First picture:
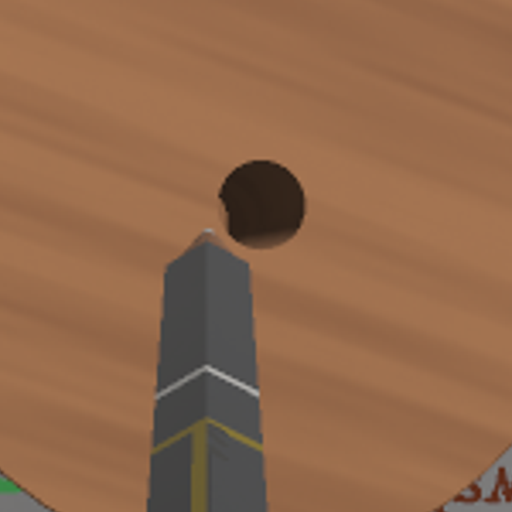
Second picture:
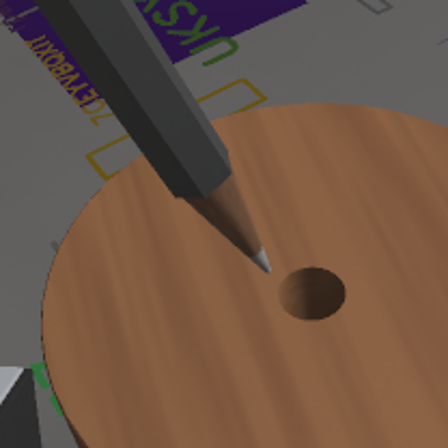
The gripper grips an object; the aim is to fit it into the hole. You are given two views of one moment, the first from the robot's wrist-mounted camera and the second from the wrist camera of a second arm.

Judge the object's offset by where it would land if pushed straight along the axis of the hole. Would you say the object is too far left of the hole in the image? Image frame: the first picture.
Yes
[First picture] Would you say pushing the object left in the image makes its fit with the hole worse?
Yes
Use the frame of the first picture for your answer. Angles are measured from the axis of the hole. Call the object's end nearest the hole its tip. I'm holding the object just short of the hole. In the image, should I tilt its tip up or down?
Down
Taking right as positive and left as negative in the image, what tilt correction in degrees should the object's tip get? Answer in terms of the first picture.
-10.6°
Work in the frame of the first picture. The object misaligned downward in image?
Yes
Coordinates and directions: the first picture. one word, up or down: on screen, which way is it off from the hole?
down
